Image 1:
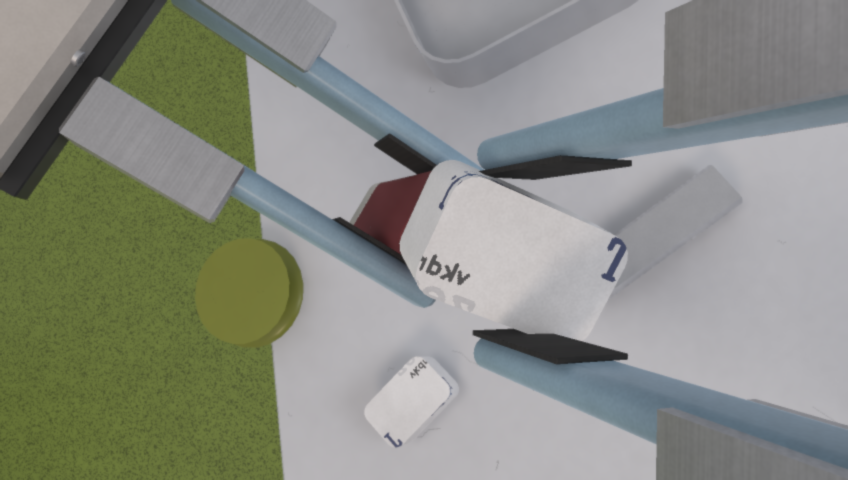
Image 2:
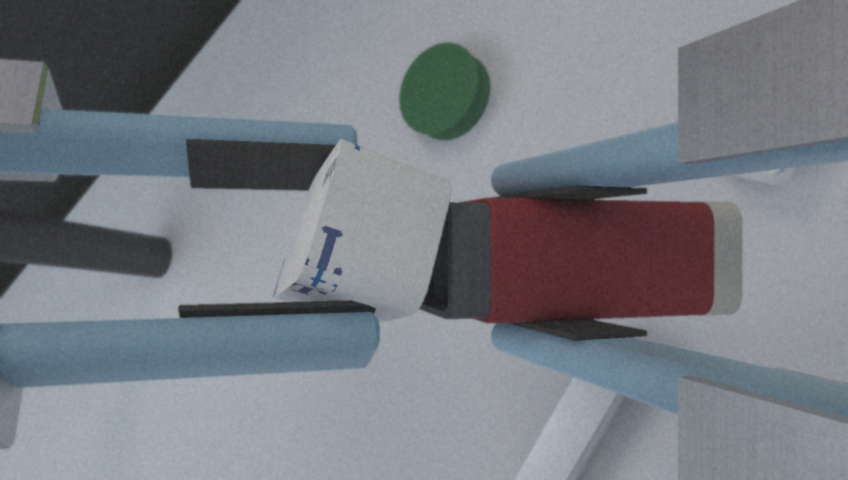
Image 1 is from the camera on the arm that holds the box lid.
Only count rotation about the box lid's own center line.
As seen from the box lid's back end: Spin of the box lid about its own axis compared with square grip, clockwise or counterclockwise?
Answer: Clockwise
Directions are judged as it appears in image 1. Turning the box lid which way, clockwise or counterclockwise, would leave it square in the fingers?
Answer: Counterclockwise
